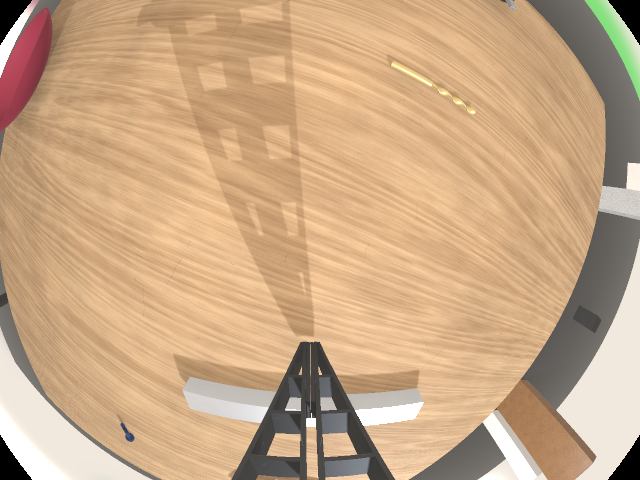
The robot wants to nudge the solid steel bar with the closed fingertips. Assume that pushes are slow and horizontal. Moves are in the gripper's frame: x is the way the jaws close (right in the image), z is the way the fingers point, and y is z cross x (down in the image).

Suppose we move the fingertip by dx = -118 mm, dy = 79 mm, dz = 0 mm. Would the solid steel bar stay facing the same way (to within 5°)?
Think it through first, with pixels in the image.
The push goes from [310, 351] to [173, 405].
In the image, it goes mostly left.
The center of mass is at [303, 410].
The push's line passes above the center of mass.
Pushing left, above the center of mass, turns it counterclockwise.
Answer: No

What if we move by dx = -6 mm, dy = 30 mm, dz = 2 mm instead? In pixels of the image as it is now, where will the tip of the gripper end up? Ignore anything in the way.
[301, 382]

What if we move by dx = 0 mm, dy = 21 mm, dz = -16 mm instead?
[310, 394]
